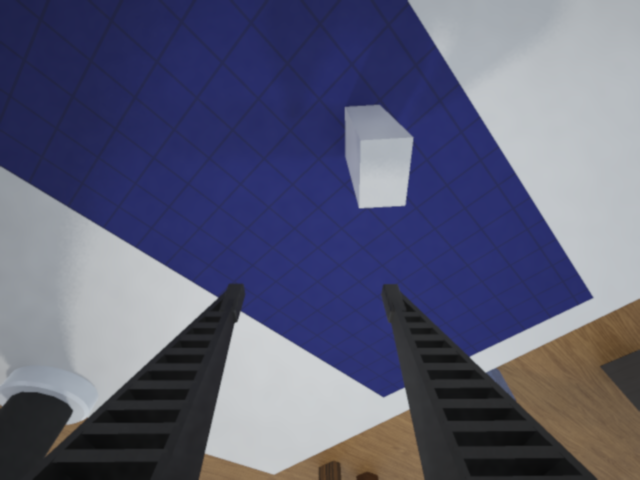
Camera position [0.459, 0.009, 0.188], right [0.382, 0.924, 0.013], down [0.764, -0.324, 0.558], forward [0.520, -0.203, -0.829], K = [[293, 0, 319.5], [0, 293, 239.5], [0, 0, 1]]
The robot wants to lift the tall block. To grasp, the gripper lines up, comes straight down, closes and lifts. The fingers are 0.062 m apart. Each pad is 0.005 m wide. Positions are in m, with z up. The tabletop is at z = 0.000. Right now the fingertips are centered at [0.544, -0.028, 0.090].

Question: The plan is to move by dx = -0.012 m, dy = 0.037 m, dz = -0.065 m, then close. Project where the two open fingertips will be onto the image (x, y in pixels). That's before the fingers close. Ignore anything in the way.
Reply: [311, 179] and [415, 180]

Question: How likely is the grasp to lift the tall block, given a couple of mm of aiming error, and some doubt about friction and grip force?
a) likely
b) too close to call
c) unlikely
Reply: b

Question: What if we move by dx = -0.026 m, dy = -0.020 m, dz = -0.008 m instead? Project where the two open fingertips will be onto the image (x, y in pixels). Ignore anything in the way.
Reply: [179, 250] and [319, 251]

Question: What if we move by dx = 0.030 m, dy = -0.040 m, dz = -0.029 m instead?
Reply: [223, 307] and [323, 308]

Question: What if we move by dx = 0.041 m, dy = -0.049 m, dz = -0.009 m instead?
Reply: [211, 349] and [317, 349]

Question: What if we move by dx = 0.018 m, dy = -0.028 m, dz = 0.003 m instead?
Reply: [212, 334] and [337, 334]
